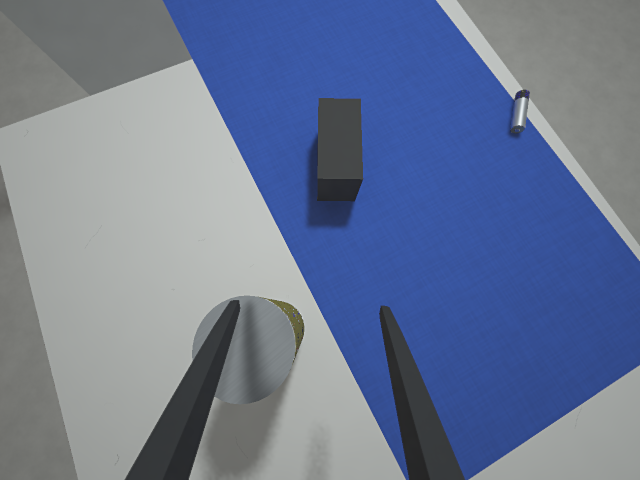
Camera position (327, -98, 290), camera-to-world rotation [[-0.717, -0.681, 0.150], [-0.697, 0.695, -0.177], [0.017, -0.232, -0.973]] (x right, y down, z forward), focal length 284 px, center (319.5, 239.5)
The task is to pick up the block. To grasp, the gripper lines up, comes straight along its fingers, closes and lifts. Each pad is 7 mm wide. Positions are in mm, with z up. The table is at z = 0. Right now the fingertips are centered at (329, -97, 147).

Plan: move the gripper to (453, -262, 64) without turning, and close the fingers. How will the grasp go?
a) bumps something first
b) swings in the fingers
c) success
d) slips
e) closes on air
e

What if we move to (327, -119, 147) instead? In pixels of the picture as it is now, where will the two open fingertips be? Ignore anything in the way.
(274, 275) and (411, 280)

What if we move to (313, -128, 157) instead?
(306, 279) and (453, 285)

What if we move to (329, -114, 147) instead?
(264, 279) and (401, 284)

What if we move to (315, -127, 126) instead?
(304, 284) and (424, 288)

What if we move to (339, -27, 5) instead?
(216, 353) and (289, 355)

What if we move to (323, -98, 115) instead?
(262, 310) and (377, 314)

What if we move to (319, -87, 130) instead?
(247, 331) and (375, 336)

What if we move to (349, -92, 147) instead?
(206, 282) and (344, 288)
